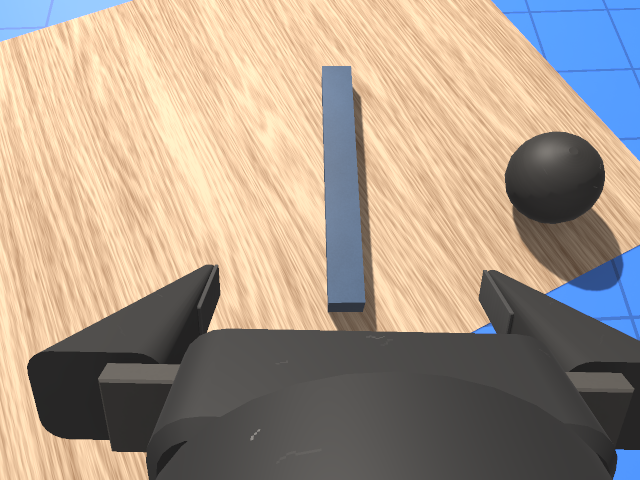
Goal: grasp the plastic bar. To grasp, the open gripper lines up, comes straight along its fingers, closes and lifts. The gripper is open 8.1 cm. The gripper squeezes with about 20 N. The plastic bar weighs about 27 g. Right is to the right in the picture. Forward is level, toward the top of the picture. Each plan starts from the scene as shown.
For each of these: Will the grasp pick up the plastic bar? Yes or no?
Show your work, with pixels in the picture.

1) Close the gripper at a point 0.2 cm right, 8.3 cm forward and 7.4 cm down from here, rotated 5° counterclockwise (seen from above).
Open fingertips: (261, 187) and (419, 178)
Their height above the table: 0.8 cm
Way in: clear.
The fingers overlap it by 1.5 cm from their tips.
Width at the pads: 1.7 cm
Once gripped, the pads press on it head-on.
Weight: about 27 g
Center of mass: (340, 177)
The pads can hold that.
Answer: Yes

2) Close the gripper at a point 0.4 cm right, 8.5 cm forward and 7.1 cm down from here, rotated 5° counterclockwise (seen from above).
Open fingertips: (264, 182) and (423, 173)
Their height above the table: 1.1 cm
Way in: clear.
The fingers overlap it by 1.0 cm from their tips.
Width at the pads: 1.6 cm
Once gripped, the pads press on it head-on.
Weight: about 27 g
Center of mass: (340, 177)
The pads can hold that.
Answer: Yes

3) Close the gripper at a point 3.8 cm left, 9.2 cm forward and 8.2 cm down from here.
Open fingertips: (188, 175) and (341, 178)
Their height above the table: 0.0 cm
Way in: a finger hits the plastic bar at (343, 204).
Answer: No

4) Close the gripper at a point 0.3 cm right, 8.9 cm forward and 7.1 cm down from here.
Open fingertips: (262, 168) and (421, 172)
Their height above the table: 1.1 cm
Way in: clear.
The fingers overlap it by 0.9 cm from their tips.
Width at the pads: 1.6 cm
Once gripped, the pads press on it head-on.
Weight: about 27 g
Center of mass: (340, 177)
The pads can hold that.
Answer: Yes

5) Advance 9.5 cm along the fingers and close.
Open fingertips: (256, 185) and (425, 188)
Their height above the table: 2.1 cm
Way in: clear.
Between the pads: nothing. They close 0.5 cm to the side of it.
Answer: No

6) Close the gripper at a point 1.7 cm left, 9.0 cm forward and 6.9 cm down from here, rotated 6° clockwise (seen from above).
Open fingertips: (224, 157) and (383, 173)
Their height above the table: 1.3 cm
Way in: clear.
The fingers overlap it by 0.6 cm from their tips.
Width at the pads: 1.6 cm
Once gripped, the pads press on it head-on.
Weight: about 27 g
Center of mass: (340, 177)
The pads can hold that.
Answer: Yes
